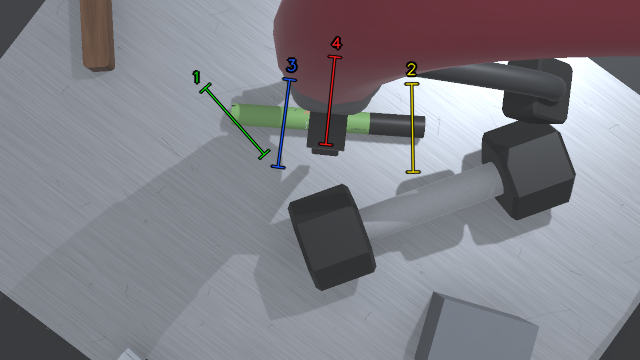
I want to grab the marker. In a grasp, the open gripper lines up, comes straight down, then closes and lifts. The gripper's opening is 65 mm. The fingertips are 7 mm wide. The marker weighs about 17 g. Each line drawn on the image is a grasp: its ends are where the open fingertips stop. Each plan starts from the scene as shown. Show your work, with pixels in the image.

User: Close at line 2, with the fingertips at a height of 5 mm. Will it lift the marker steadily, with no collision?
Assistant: Open fingertips: [411, 83] and [413, 172]
Way in: clear.
The fingers overlap it by 11 mm from their tips.
Width at the pads: 16 mm
Once gripped, the pads press on it about 5° from head-on.
Weight: about 17 g
Center of mass: [328, 120], 62 mm horizontally from the middle of where it's gripped
The pads can hold that.
Answer: Yes.

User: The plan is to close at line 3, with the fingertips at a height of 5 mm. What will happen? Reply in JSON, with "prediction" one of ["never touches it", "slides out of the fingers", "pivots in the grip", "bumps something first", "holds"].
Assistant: Open fingertips: [278, 166] and [289, 79]
Way in: clear.
The fingers overlap it by 11 mm from their tips.
Width at the pads: 16 mm
Once gripped, the pads press on it about 5° from head-on.
Weight: about 17 g
Center of mass: [328, 120], 32 mm horizontally from the middle of where it's gripped
The pads can hold that.
Answer: {"prediction": "holds"}

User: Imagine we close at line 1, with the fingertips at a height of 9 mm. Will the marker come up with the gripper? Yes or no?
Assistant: Open fingertips: [205, 88] and [264, 154]
Way in: clear.
The fingers overlap it by 7 mm from their tips.
They only catch its edge, so the first finger pushes it aside.
Answer: No
